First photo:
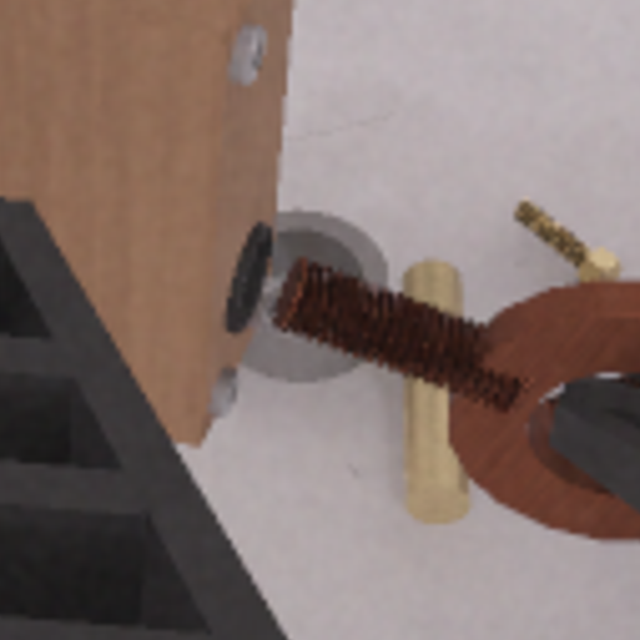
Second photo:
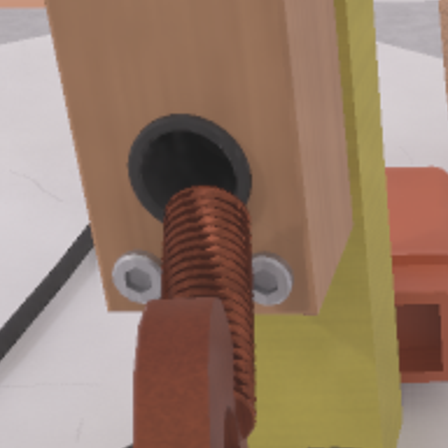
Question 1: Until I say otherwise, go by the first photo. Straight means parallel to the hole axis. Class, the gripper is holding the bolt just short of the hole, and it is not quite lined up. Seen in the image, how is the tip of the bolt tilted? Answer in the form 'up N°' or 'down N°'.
up 4.1°
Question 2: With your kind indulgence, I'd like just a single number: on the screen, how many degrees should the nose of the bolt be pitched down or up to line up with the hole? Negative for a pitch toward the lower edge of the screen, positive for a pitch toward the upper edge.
-4.1°
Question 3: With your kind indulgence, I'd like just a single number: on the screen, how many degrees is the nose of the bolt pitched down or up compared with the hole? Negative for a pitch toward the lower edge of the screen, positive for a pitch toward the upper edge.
+4.1°
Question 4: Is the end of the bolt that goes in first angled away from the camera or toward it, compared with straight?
toward
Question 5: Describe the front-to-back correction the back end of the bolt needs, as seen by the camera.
Leaning toward the camera
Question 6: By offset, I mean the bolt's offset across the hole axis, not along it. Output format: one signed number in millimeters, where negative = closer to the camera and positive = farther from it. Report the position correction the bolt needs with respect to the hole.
-4
